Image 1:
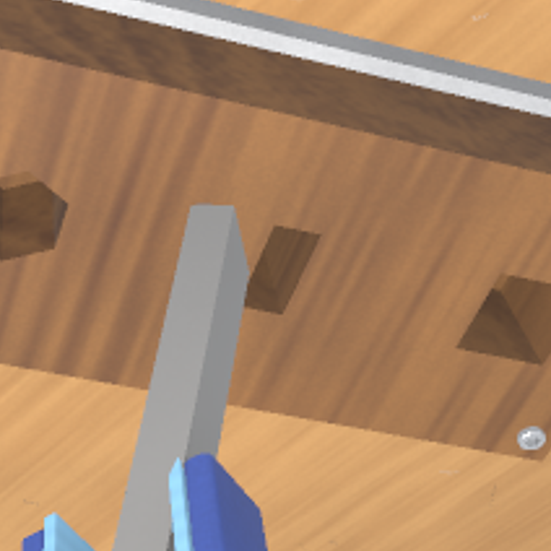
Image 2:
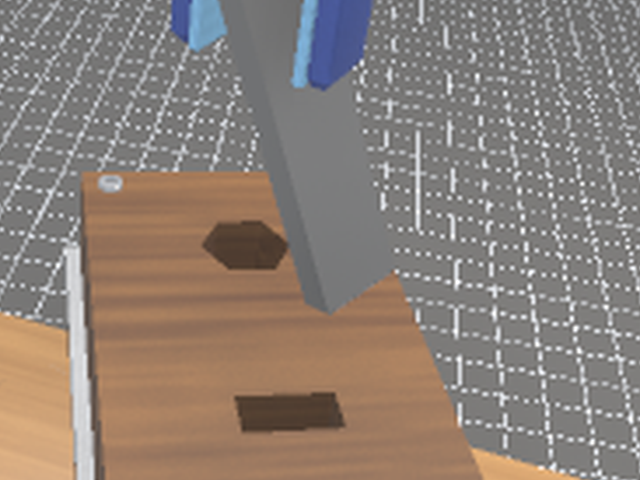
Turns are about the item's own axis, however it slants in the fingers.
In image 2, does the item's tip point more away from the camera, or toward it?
away
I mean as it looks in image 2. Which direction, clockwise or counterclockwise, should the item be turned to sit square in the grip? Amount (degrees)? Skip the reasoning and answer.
21 degrees counterclockwise
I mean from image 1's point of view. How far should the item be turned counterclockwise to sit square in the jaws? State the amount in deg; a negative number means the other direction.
+21
